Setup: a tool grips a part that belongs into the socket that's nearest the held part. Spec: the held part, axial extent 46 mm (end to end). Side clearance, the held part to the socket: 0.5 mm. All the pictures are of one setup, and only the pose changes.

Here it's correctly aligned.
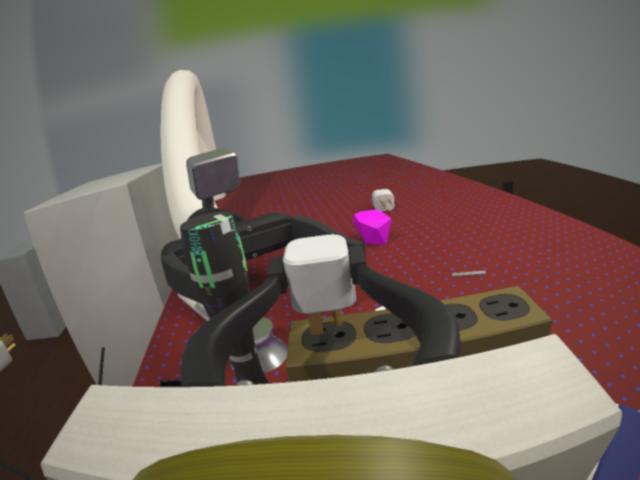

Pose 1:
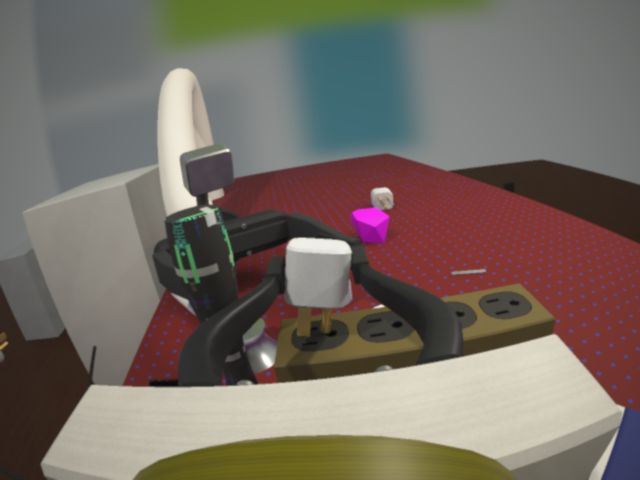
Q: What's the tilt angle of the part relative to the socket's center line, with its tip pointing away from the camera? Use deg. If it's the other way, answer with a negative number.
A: -10

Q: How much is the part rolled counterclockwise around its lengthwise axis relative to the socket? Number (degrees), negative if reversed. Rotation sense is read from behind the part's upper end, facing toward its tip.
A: 0

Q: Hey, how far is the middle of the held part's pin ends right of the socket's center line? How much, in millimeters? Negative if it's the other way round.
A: -2.8

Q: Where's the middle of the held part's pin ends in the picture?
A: (313,331)

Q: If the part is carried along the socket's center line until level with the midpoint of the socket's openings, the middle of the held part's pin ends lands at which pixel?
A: (314,334)

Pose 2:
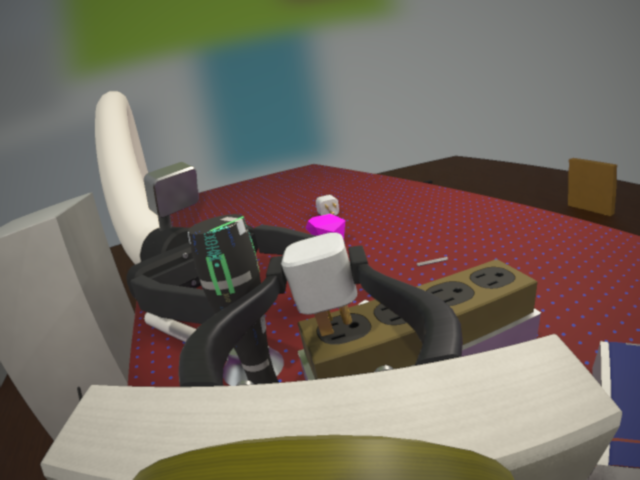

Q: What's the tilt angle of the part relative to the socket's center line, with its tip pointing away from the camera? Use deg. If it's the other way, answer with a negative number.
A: -2

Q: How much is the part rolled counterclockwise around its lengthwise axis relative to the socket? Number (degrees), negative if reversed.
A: -14

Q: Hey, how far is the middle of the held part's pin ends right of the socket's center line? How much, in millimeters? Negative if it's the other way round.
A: -3.2

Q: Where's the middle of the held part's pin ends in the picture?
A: (337,325)

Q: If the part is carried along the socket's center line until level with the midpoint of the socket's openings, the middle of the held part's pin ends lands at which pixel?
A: (338,334)

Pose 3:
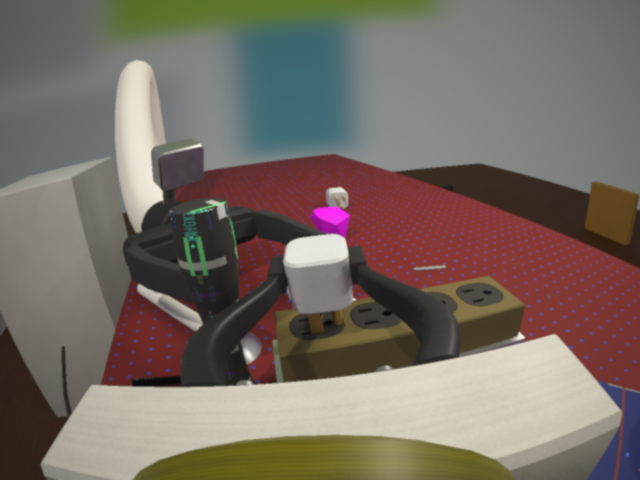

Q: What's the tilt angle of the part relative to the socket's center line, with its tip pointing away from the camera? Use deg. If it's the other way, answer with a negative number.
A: 2

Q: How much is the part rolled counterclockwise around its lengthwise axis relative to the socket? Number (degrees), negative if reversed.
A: -9

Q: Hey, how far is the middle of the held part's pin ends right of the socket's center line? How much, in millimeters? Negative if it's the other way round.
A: 5.5

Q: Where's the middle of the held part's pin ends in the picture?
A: (327,324)

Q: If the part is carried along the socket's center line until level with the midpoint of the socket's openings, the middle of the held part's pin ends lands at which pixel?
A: (327,325)

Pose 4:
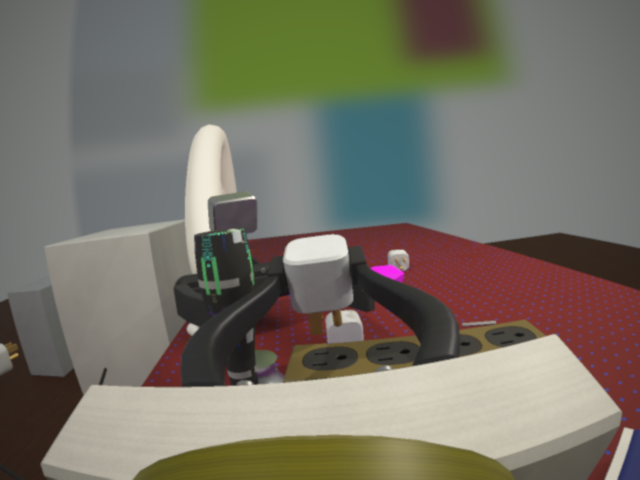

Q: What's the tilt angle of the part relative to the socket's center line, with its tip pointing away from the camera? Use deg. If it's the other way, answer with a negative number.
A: 12

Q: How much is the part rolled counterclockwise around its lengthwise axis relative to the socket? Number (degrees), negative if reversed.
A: 2

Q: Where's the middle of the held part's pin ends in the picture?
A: (327,326)

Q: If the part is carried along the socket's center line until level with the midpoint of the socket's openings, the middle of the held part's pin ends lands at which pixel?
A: (329,353)

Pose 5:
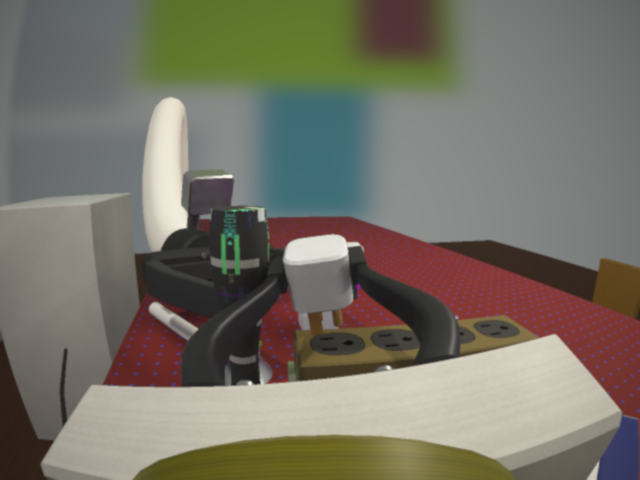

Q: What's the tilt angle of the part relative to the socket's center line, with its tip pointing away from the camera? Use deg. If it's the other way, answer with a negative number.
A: 11

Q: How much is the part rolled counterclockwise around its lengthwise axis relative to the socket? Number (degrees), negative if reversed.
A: -7

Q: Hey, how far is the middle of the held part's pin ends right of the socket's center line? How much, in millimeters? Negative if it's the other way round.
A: -5.8

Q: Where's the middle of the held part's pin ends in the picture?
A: (327,326)

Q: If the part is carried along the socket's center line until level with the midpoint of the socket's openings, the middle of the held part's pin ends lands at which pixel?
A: (326,343)
